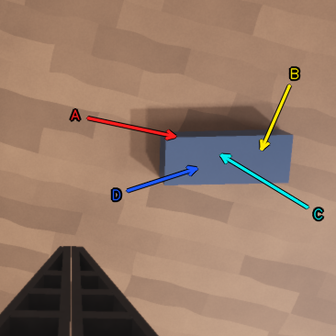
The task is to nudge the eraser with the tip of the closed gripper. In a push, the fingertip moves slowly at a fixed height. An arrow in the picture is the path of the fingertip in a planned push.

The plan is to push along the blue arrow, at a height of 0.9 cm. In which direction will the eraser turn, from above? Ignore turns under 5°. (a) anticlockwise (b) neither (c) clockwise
b
